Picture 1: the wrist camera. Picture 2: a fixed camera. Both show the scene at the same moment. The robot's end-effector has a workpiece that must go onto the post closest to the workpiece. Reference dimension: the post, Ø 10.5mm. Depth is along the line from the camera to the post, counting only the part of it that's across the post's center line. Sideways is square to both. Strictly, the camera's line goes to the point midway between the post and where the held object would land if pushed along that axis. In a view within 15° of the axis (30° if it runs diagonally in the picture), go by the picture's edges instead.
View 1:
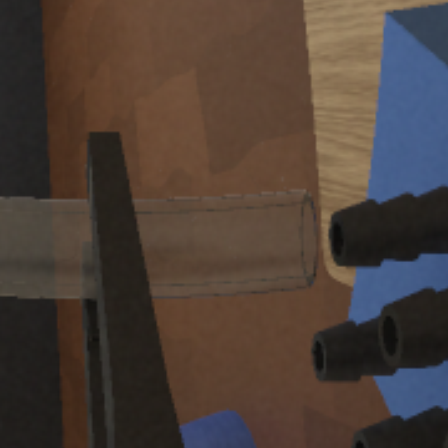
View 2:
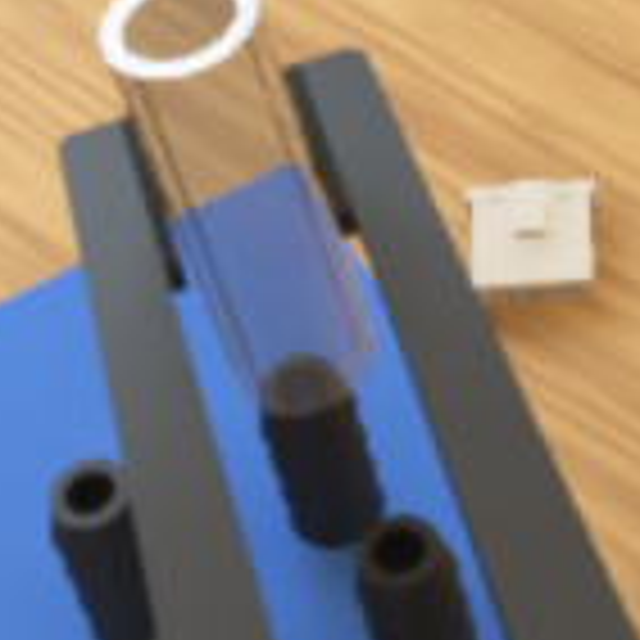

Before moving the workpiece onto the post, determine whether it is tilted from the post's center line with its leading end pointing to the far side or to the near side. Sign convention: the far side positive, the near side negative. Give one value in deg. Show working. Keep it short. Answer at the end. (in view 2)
If it were straight, the workpiece would be seen about 38° from end-on
It's seen about 43° from end-on
Its rear end leans 43 - 38 = 5° to the far side, so its leading end points to the near side
Final answer: -5

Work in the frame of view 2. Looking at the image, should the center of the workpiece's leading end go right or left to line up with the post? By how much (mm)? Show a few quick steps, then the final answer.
Leading end at [306, 359], post at [299, 385]
Gap along the axis ≈ 4.4 mm
Pushed straight on, it lands at [314, 385]
Its miss has a component of 14.5 px right
Scale that way ≈ 9.97 px/mm
Offset = 14.5 / 9.97 = 1.5 mm
Final answer: left, 1.5 mm

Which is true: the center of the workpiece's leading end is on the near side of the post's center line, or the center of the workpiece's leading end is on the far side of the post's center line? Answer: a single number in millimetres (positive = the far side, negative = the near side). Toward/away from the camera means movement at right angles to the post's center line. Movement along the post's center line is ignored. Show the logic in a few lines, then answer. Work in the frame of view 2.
View 2: leading end at [306, 359], post at [299, 385]
View 1: leading end at [308, 239], post at [337, 239]
Let g be the gap along the axis, d the offset away from view 2's camera, and s the offset to the right in view 2
s ≈ 1.5 mm
In view 2 it looks 2.3 mm out along the axis: 0.62 g + 0.79 d = 2.3
In view 1 it looks 3.8 mm out along the axis: 0.96 g + 0.19 d - 0.2 s = 3.8
Solving: g = 4.4 mm, d = -0.5 mm
Final answer: -0.5
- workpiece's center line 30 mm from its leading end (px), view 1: [82, 249]
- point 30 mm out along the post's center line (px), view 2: [241, 197]
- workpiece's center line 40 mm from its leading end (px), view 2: [200, 78]
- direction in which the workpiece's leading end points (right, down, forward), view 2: [0.18, 0.77, 0.61]
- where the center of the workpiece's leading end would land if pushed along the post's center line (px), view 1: [339, 234]

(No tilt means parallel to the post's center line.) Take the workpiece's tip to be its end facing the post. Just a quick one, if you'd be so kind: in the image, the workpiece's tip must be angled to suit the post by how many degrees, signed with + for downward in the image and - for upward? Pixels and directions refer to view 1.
-2°

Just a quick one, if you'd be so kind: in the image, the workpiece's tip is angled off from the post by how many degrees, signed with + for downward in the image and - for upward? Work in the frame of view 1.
+2°
